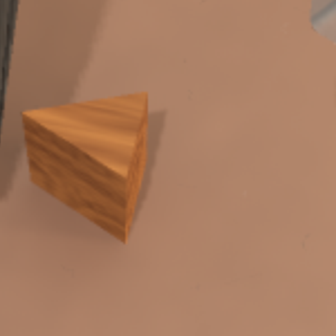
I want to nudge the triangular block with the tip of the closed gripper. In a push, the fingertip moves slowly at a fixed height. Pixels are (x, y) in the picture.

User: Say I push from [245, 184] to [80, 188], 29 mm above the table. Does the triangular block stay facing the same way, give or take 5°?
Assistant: No.
